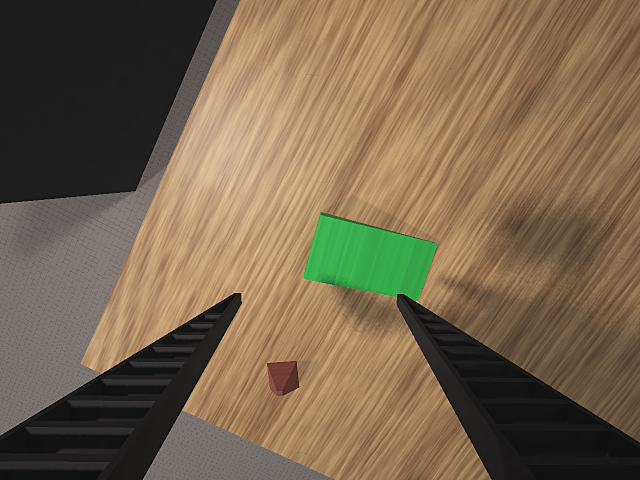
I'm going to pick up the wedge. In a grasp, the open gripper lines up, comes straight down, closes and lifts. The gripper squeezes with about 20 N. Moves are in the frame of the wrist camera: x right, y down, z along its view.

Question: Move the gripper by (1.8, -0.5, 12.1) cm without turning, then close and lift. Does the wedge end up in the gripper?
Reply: No.

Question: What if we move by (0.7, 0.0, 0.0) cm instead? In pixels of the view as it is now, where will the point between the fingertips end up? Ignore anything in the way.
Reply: (333, 298)

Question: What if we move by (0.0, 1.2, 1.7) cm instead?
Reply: (319, 314)

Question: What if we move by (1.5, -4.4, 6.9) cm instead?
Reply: (340, 222)

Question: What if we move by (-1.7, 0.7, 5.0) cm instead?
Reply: (294, 296)

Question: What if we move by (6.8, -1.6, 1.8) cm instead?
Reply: (436, 265)

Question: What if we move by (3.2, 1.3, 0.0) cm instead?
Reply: (379, 324)

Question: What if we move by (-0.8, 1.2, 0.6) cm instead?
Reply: (305, 319)

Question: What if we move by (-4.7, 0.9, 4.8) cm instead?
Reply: (249, 299)
